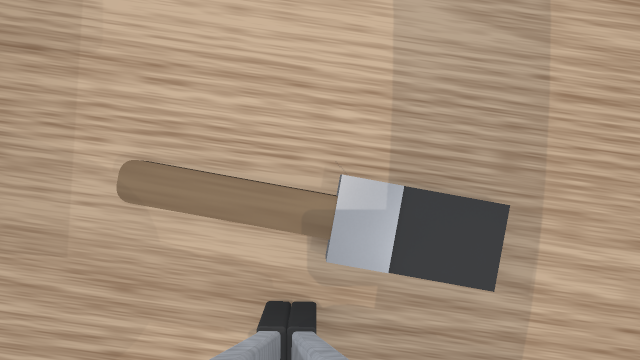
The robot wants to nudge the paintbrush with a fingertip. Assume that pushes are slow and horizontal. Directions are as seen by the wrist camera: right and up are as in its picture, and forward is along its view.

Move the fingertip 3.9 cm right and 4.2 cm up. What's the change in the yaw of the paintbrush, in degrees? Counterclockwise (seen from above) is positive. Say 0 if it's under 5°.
17

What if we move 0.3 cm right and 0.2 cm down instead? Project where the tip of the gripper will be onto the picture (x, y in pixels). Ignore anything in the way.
[298, 327]

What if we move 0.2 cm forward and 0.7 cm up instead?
[291, 303]
